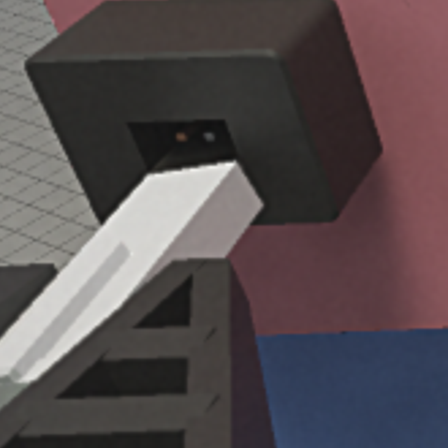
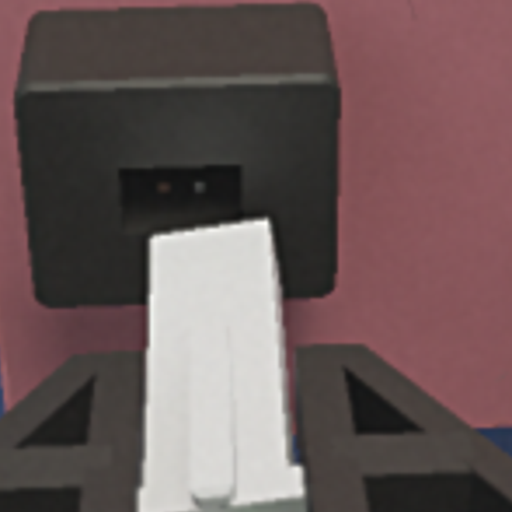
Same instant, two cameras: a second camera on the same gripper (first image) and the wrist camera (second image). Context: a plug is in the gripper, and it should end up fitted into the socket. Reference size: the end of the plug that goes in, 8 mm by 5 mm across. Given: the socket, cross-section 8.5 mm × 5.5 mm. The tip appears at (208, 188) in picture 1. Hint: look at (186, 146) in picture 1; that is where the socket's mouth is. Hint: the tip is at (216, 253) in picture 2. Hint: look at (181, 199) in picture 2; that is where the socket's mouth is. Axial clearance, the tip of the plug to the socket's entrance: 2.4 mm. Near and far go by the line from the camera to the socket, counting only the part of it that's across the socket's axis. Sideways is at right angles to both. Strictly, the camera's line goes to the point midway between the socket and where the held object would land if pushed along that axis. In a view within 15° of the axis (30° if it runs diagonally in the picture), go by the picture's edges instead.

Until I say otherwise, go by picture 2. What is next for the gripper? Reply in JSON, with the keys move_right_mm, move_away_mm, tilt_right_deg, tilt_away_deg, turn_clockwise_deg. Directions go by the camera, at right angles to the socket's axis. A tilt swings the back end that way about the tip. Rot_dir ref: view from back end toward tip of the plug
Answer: {"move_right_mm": -2.3, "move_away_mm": -2.9, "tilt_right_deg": 0, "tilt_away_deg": -2, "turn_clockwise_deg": 8}
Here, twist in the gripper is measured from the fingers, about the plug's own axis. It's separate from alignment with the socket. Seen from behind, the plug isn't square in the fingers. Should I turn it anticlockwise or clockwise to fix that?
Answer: clockwise
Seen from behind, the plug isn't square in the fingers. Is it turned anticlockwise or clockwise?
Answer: anticlockwise
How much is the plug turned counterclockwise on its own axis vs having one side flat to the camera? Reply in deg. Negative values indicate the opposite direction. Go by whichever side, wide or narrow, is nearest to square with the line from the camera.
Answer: 8.4
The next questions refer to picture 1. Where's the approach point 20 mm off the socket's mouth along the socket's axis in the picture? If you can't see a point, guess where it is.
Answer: (34, 304)
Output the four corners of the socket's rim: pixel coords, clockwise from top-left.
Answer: (126, 122), (224, 119), (244, 169), (148, 172)
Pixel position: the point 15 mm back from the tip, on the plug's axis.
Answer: (105, 314)
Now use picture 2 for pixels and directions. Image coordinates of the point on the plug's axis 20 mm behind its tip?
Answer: (222, 481)
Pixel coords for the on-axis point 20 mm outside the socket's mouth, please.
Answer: (182, 404)
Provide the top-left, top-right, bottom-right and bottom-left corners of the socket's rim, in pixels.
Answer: (118, 168), (242, 164), (243, 229), (122, 233)
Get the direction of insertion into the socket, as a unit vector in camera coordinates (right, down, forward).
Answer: [-0.05, -0.48, 0.88]
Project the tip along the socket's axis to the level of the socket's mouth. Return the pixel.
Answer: (215, 232)
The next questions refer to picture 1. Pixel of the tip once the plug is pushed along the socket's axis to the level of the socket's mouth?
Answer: (222, 171)
